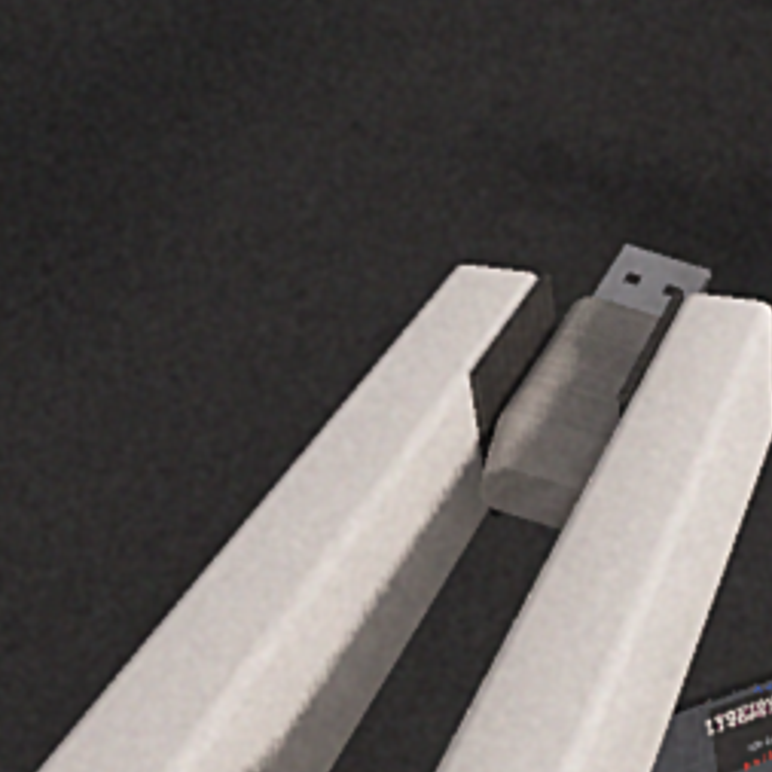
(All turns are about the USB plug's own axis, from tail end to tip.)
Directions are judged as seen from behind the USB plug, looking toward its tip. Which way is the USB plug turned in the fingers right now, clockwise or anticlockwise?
clockwise
